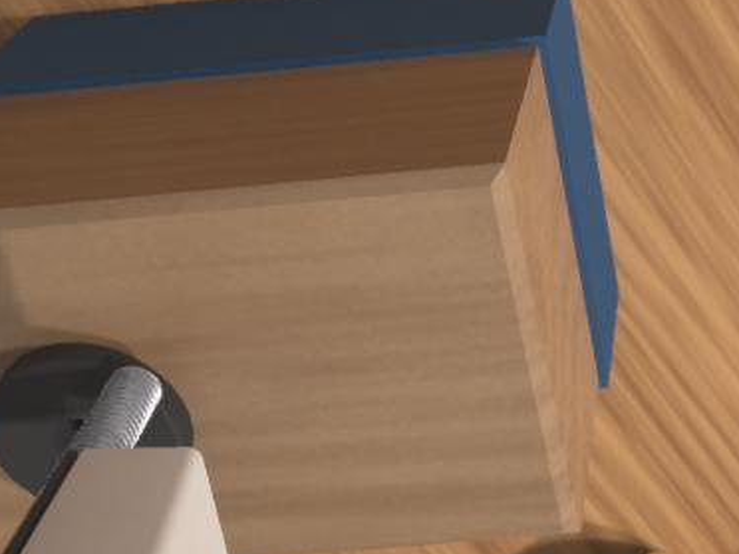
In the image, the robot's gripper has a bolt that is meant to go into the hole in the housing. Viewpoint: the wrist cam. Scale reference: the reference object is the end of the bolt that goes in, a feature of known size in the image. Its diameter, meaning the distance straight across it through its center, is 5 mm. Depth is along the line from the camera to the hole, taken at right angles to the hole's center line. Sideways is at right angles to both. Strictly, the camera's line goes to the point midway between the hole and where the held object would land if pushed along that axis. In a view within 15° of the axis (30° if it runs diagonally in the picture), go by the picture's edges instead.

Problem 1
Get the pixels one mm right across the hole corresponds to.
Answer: 10.8

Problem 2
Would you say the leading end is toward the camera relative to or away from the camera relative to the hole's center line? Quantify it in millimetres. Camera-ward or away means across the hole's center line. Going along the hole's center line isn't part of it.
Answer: Toward, 9.6 mm

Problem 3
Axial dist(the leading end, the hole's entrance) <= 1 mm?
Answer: Yes

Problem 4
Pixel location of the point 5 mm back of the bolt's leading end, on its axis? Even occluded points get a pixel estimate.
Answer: (118, 416)

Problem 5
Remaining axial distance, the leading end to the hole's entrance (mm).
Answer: 0.2 mm

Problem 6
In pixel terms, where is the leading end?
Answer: (136, 386)

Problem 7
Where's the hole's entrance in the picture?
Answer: (82, 443)

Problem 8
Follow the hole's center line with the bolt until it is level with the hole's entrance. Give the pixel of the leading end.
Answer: (137, 385)

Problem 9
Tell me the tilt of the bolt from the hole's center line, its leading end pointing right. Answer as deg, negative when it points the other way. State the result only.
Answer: 0

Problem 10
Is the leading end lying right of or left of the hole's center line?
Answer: Right

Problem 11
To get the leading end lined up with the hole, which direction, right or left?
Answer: Left
